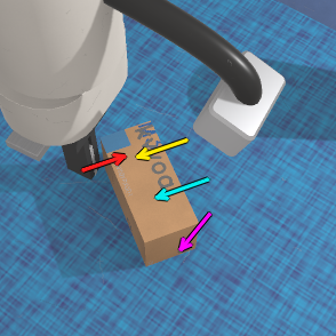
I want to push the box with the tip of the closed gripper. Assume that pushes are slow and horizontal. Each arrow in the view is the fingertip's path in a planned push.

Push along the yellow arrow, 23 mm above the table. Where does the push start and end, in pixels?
From (186, 140) to (138, 156)

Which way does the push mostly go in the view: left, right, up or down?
left

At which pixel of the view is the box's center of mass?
(148, 193)

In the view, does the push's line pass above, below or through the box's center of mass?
Above it

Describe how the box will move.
It slides, and turns counterclockwise by about 25° (seen from above).
